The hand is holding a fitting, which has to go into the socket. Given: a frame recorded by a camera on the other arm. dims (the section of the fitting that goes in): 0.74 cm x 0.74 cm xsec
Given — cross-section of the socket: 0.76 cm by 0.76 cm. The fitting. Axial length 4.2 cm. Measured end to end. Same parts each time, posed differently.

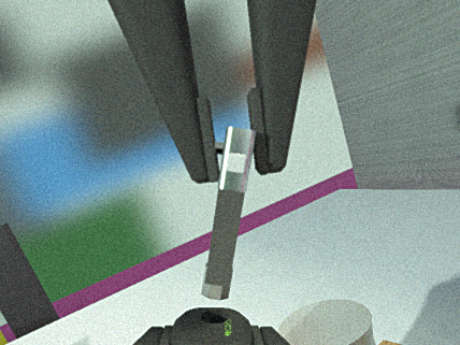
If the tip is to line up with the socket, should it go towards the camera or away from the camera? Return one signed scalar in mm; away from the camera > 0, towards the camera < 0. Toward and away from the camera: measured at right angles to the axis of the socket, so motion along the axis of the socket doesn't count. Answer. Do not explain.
1
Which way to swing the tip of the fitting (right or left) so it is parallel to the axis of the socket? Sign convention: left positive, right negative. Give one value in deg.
-8
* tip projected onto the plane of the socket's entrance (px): (214, 319)
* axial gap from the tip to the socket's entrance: 7 mm

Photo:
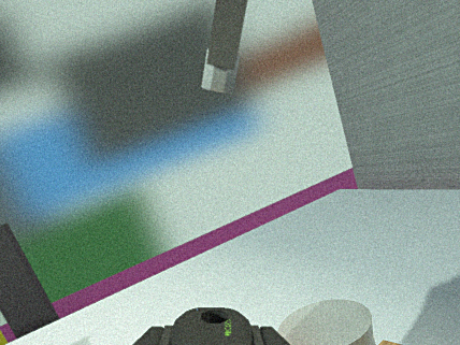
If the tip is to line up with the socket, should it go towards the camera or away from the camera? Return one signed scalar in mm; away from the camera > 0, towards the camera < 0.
-3
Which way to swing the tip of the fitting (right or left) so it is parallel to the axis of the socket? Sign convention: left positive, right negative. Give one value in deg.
-10
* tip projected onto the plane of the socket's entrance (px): (216, 310)
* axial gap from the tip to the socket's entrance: 58 mm

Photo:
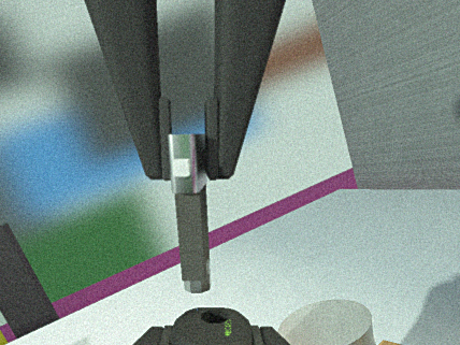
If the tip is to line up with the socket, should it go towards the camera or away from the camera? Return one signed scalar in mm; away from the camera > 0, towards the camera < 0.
-6
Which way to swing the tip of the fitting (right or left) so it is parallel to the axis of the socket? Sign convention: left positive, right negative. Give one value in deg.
3
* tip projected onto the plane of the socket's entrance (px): (198, 307)
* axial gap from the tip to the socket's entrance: 6 mm

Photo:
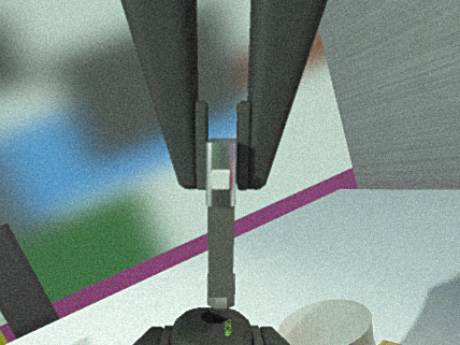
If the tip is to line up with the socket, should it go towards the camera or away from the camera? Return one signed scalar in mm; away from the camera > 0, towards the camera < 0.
2
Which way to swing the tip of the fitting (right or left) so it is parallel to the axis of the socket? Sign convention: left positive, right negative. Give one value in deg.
0
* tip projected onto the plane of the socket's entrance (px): (221, 319)
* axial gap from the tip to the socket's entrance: 5 mm
